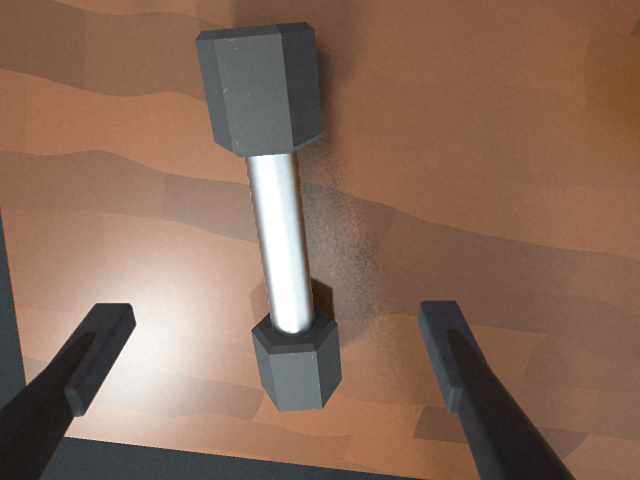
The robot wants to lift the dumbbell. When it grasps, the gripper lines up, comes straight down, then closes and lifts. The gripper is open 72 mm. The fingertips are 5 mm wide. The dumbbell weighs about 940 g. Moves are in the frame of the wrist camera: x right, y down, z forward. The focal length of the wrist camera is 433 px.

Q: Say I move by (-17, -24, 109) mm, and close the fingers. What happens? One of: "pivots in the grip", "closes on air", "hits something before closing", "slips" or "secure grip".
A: secure grip
